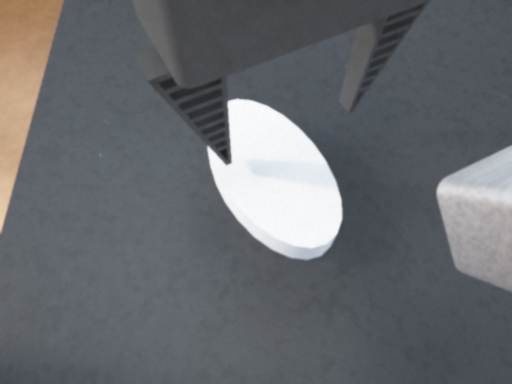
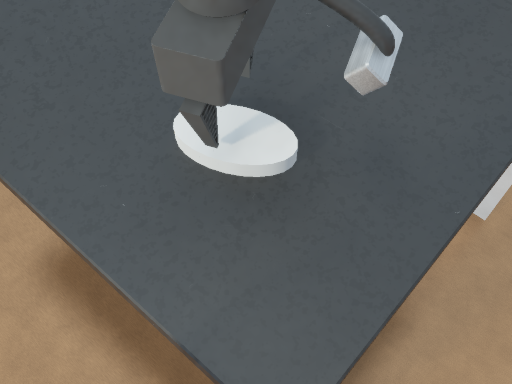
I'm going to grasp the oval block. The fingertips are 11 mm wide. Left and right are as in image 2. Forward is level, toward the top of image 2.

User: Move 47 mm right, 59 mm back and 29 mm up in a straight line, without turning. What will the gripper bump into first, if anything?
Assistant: Nothing
